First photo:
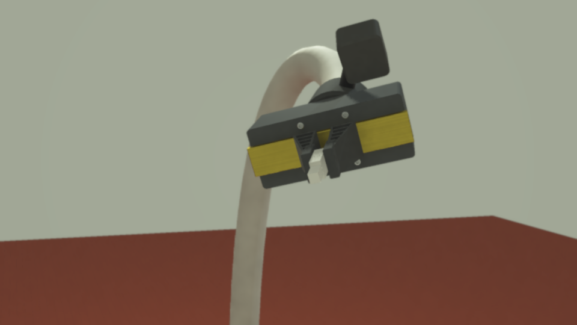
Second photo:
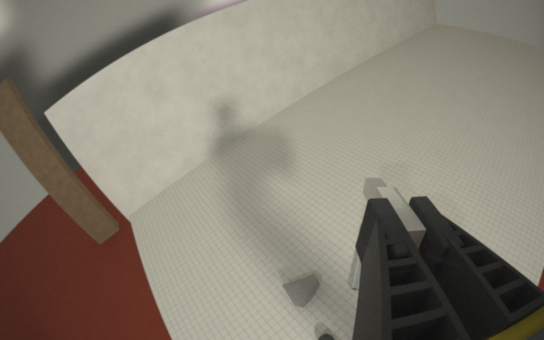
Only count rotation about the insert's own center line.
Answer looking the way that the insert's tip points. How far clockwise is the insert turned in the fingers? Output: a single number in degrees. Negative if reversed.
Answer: 0
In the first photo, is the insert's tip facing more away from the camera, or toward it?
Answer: Toward
